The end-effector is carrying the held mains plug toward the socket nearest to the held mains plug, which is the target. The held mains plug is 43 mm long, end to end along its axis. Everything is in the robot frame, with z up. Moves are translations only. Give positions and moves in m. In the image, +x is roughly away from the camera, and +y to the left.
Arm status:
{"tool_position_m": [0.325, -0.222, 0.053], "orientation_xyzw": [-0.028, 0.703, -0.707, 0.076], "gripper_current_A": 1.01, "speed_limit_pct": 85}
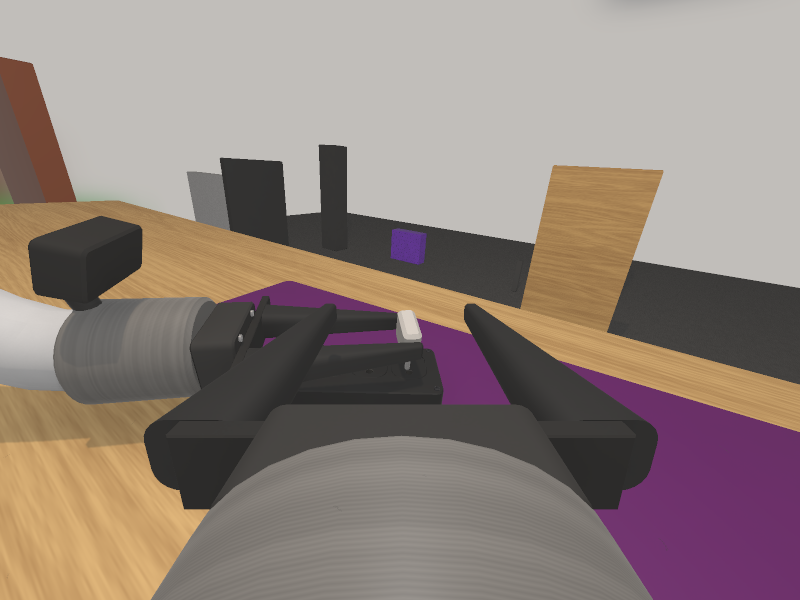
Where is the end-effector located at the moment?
[0.325, -0.222, 0.053]
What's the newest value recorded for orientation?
[-0.028, 0.703, -0.707, 0.076]
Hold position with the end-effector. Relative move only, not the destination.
[0.000, 0.000, 0.000]
